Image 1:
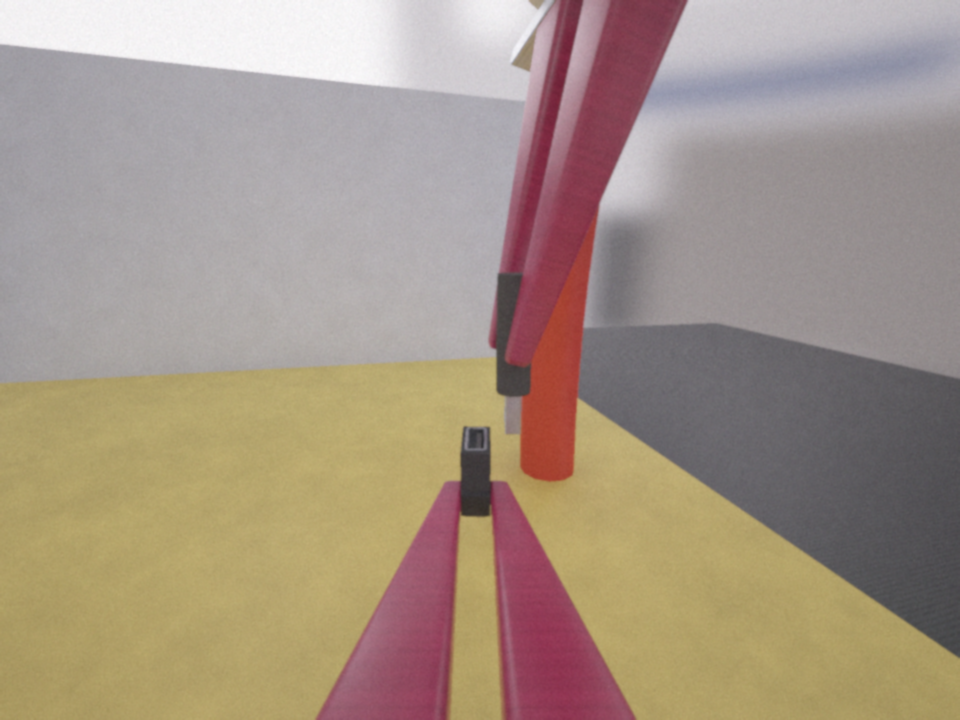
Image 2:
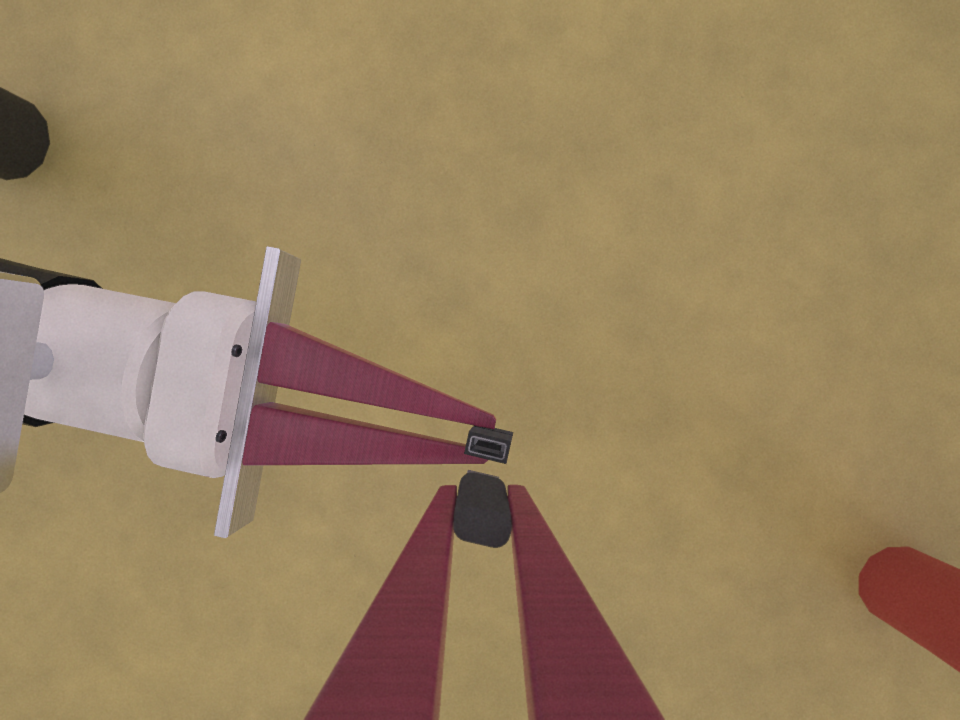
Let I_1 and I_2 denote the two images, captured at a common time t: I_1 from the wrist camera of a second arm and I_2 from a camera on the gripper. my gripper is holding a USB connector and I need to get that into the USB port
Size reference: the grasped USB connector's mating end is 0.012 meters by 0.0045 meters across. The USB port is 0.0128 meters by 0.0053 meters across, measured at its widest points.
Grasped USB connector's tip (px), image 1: (512, 427)
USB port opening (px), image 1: (476, 438)
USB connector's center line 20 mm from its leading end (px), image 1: (513, 363)
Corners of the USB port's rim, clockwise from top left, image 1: (468, 428), (484, 428), (484, 449), (466, 449)
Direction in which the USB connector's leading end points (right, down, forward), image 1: [0.00, 0.97, 0.23]
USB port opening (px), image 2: (487, 447)
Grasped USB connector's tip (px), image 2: (482, 478)
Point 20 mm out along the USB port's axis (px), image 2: (481, 459)
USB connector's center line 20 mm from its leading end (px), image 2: (482, 496)
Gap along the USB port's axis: 3 mm
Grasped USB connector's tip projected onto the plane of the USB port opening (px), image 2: (483, 476)
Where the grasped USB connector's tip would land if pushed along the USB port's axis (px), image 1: (511, 437)
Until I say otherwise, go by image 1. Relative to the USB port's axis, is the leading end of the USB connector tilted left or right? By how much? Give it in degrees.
0°
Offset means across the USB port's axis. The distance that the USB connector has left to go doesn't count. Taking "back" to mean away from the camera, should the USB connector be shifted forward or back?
forward
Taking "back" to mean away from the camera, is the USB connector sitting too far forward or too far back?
too far back
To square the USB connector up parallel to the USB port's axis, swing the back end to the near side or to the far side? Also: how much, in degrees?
6° to the near side
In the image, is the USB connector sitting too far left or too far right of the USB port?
Right
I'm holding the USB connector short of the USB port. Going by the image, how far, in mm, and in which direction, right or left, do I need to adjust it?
11 mm, left
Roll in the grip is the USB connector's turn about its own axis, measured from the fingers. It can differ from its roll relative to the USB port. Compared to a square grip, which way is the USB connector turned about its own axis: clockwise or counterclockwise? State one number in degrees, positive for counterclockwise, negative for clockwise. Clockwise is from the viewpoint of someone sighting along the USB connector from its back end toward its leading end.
-13
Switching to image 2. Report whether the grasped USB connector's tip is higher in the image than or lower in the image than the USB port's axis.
Lower
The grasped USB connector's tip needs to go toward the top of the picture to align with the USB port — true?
Yes
